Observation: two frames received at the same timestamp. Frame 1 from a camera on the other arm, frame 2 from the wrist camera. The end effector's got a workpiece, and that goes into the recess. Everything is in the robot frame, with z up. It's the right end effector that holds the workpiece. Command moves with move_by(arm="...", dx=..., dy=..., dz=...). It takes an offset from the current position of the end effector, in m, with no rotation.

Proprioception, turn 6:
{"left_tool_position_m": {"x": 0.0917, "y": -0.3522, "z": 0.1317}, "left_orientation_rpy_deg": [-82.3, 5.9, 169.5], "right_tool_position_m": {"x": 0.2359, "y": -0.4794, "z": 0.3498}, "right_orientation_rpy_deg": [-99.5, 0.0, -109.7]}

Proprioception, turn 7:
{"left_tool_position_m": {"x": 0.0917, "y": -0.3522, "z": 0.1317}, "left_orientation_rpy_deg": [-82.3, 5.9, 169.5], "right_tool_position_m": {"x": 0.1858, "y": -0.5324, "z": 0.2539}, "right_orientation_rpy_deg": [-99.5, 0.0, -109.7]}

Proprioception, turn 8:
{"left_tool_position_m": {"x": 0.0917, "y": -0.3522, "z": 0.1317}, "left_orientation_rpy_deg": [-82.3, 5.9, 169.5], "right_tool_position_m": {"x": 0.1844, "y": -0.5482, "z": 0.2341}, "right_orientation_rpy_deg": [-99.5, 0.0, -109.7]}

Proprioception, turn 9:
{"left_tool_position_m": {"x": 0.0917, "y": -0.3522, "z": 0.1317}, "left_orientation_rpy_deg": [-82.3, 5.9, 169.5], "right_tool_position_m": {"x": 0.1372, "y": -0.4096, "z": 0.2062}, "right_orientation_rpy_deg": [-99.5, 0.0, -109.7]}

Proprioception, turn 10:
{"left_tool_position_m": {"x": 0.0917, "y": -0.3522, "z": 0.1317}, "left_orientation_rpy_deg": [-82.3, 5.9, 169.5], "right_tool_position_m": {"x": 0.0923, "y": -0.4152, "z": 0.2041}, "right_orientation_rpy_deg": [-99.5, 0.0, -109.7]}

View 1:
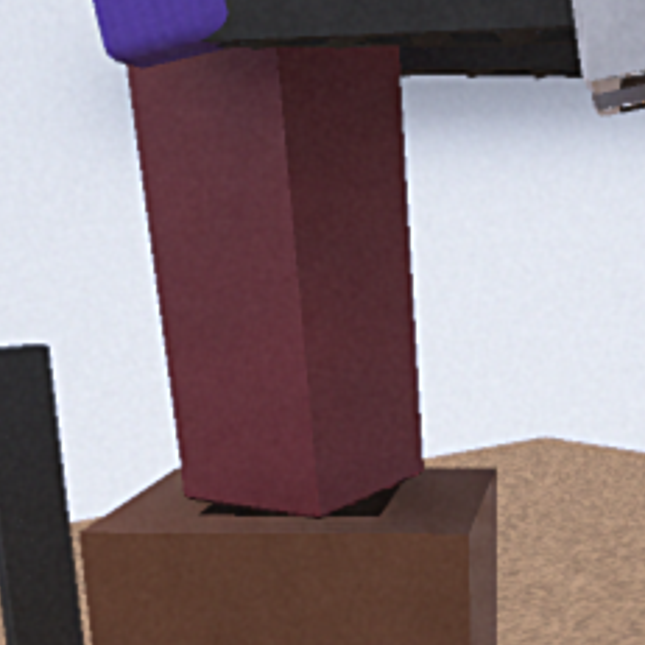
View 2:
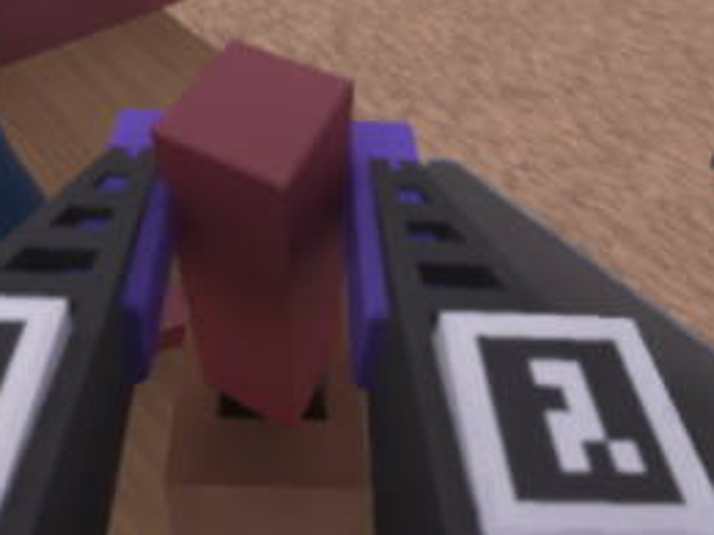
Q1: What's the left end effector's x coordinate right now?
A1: 0.0917 m

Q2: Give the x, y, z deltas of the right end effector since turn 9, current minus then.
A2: {"x": -0.0449, "y": -0.0056, "z": -0.0021}
